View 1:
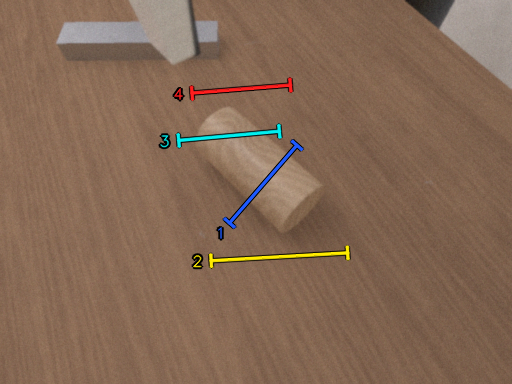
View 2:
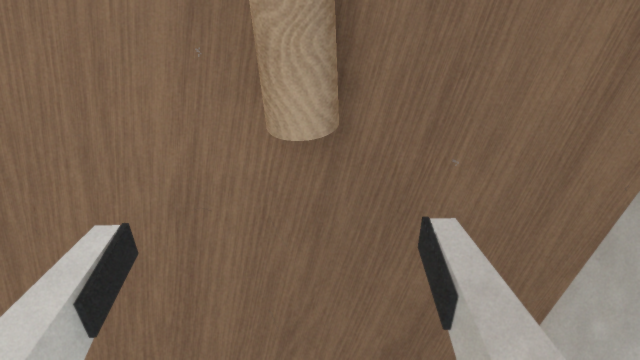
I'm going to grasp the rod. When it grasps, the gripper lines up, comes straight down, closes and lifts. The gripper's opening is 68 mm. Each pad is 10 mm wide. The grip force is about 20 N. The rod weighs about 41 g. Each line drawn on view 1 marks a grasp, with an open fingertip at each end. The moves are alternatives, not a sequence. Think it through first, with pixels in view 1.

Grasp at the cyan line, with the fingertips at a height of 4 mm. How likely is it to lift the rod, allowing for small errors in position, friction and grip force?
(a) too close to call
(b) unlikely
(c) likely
Open fingertips: (178, 140) and (279, 131)
Way in: clear.
The fingers overlap it by 30 mm from their tips.
They meet a corner or a slope.
That's too steep for friction to hold.
Answer: b

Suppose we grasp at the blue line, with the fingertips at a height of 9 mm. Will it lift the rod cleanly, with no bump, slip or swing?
Open fingertips: (229, 222) and (296, 145)
Way in: clear.
The fingers overlap it by 25 mm from their tips.
Width at the pads: 36 mm
Once gripped, the pads press on it about 10° from head-on.
Weight: about 41 g
Center of mass: (257, 167), 7 mm horizontally from the middle of where it's gripped
The pads can hold that.
Answer: Yes.
